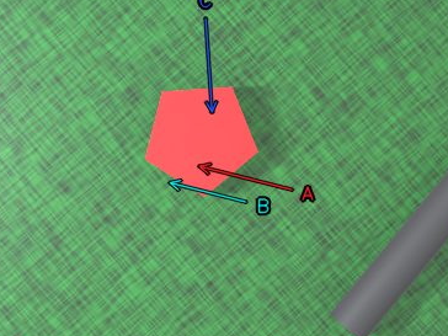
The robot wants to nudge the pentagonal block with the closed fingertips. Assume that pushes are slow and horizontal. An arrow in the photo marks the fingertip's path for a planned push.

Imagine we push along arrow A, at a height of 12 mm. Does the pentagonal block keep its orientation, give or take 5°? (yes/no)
no
